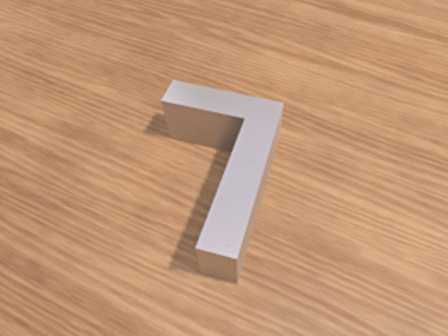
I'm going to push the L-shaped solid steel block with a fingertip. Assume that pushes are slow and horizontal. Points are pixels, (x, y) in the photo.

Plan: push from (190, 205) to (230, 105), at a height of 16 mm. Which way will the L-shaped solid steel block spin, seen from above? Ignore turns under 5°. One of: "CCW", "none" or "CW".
CW
